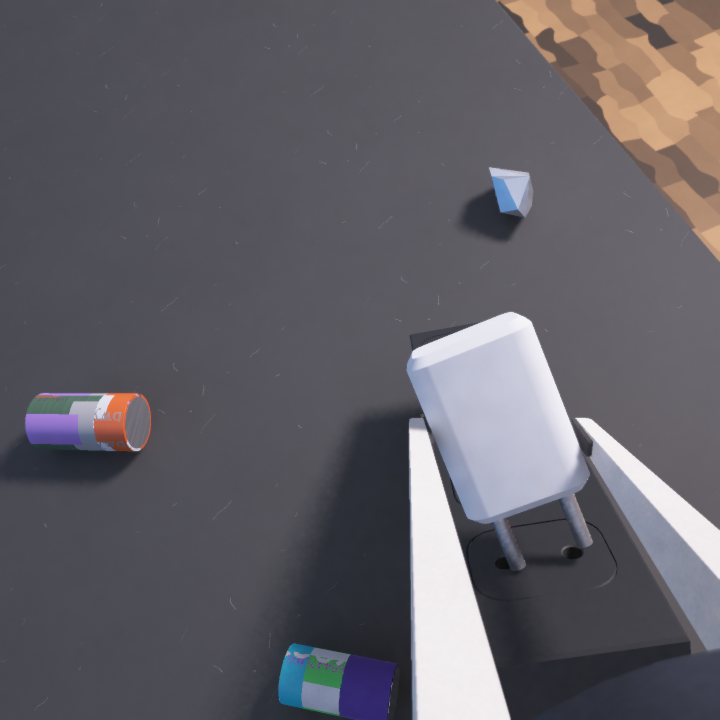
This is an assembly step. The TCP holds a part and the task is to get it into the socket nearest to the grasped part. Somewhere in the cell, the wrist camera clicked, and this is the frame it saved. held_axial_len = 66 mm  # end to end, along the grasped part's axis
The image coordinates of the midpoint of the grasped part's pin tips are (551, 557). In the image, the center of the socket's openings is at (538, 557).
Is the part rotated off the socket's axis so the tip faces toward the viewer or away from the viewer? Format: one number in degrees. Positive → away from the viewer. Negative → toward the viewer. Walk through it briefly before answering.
If it were straight, the part would be seen about 51° from end-on
It's seen about 64° from end-on
Its back end leans 64 - 51 = 13° away from the viewer, so its tip points toward the viewer
So: -13

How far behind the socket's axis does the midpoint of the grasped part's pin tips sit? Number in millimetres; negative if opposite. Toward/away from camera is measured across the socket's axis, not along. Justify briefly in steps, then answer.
Tip at (551, 557), socket at (538, 557)
Gap along the axis ≈ 2.7 mm
Pushed straight in, it lands at (552, 564)
Its miss has a component of 8.5 px toward the viewer
Scale that way ≈ 2.37 px/mm
Offset = 8.5 / 2.37 = 3.6 mm
So: -3.6

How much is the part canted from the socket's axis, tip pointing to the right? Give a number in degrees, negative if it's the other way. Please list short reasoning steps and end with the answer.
Tip at (551, 557)
50 mm back along its center line: (485, 390)
If it were straight, that would be at (533, 394)
The difference has a component of 48.7 px to the left
At about 3.98 px/mm, that's 48.7 / 3.98 = 12.2 mm
Its back end leans asin(12.2 / 50) = 14° that way, so its tip points to the right
So: 14
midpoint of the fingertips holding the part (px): (498, 423)
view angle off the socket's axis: 51°
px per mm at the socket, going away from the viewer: 2.3
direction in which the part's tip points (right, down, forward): [0.39, 0.92, 0.11]
